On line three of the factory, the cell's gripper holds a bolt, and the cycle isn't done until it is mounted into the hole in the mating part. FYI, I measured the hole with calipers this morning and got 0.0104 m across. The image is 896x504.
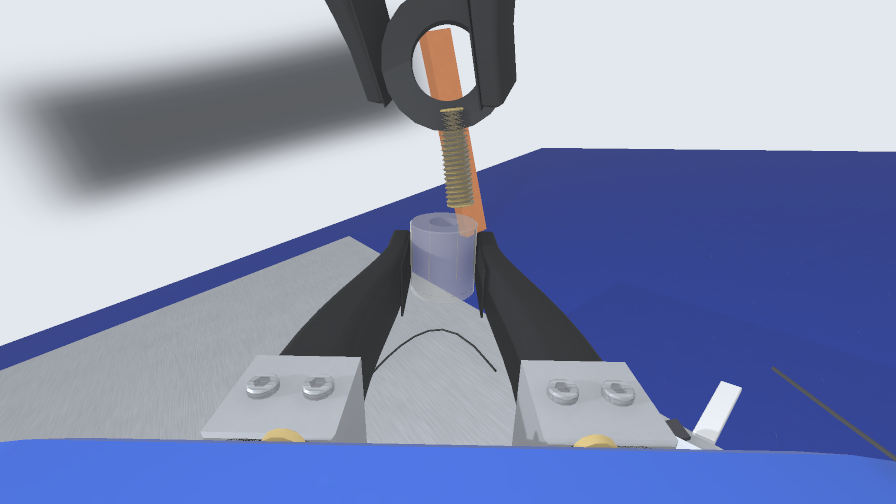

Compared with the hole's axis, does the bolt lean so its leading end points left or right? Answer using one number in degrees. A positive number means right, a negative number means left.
7

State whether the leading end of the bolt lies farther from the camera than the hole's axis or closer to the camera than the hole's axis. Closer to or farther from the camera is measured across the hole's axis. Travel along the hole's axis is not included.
farther

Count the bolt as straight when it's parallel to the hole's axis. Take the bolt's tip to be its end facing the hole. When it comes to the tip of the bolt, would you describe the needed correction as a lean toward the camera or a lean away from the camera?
Away

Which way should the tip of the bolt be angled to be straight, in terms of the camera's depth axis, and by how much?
Away from the camera, 3°
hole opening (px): (443, 221)
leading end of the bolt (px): (460, 204)
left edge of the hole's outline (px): (428, 221)
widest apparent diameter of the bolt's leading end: 27 px
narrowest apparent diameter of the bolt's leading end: 6 px
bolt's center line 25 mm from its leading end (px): (453, 130)
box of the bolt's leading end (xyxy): [447, 201, 474, 208]
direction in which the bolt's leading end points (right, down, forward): [0.11, 0.94, 0.33]
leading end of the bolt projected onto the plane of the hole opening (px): (460, 219)
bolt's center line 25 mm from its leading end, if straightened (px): (463, 130)
